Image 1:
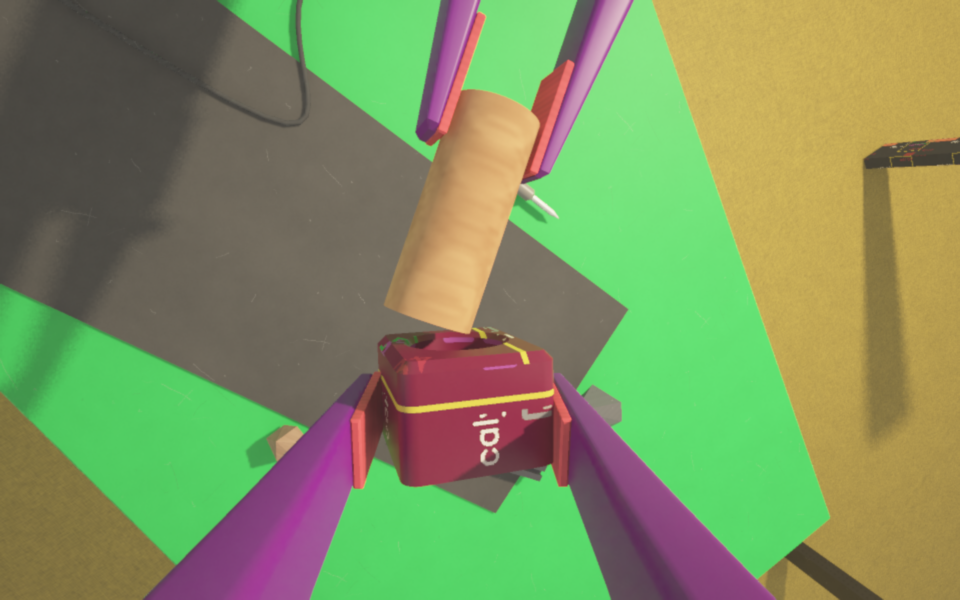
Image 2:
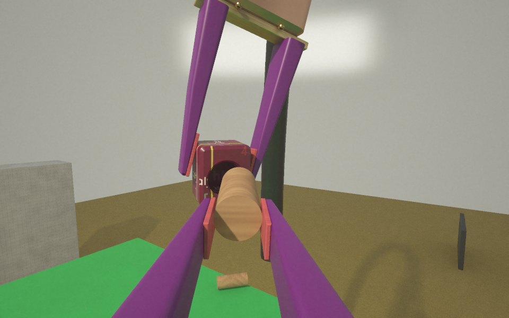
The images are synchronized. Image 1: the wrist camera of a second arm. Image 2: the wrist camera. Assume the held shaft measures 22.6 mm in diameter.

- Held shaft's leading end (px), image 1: [426, 319]
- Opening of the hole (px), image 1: [456, 340]
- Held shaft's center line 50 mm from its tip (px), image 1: [490, 130]
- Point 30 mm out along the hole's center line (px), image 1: [453, 220]
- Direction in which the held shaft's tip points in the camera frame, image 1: [-0.32, 0.95, -0.01]
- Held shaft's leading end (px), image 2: [238, 183]
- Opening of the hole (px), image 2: [225, 179]
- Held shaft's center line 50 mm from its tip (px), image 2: [237, 214]
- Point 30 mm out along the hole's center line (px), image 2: [242, 194]
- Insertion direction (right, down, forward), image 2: [-0.40, -0.21, 0.89]
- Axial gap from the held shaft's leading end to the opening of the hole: 5.6 mm
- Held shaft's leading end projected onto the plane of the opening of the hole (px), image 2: [235, 181]
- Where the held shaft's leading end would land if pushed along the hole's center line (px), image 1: [427, 341]
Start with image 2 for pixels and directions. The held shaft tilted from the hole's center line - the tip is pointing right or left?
Right
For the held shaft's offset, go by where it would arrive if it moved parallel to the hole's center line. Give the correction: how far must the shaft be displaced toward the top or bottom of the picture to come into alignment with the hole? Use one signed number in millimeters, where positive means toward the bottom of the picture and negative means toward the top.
-2.2 mm
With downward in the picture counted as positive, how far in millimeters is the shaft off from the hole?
+2.2 mm
